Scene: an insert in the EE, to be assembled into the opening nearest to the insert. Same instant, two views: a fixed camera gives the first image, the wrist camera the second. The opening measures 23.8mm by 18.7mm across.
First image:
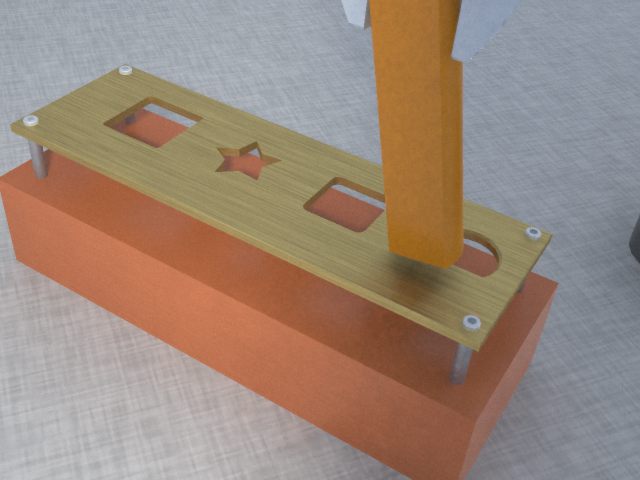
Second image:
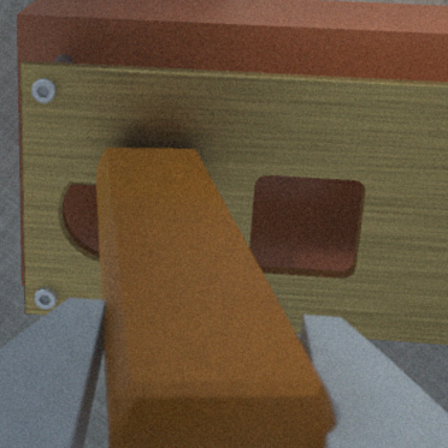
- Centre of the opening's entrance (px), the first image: [463, 252]
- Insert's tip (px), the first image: [426, 249]
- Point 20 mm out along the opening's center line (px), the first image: [475, 204]
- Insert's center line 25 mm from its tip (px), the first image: [423, 187]
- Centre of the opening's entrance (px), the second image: [112, 215]
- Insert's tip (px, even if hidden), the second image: [149, 176]
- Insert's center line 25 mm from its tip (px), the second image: [159, 213]
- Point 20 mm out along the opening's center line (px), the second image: [100, 255]
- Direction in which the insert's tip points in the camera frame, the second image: [-0.06, -0.21, 0.97]
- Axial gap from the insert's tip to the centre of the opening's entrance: 5.3 mm
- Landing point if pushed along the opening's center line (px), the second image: [151, 168]
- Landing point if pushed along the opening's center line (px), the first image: [423, 262]
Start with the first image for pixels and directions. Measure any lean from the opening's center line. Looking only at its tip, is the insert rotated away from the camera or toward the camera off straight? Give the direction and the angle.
Away from the camera, 3°
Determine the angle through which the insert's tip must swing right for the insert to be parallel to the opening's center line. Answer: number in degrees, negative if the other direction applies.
-10
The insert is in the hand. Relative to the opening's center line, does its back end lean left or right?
Left
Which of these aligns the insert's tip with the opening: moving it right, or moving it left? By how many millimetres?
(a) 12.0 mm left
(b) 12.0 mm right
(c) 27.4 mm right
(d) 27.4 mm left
b
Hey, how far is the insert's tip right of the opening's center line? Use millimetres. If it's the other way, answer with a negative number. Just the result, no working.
-12.0
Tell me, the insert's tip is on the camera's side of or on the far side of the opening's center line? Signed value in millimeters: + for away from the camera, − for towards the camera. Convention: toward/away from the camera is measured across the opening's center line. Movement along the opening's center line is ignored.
-9.2
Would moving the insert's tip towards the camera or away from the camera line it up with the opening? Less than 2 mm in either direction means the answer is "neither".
Away
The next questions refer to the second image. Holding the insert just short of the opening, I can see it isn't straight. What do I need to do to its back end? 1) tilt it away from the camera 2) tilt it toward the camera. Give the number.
1
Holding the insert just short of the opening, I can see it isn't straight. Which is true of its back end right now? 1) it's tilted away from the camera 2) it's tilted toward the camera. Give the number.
2
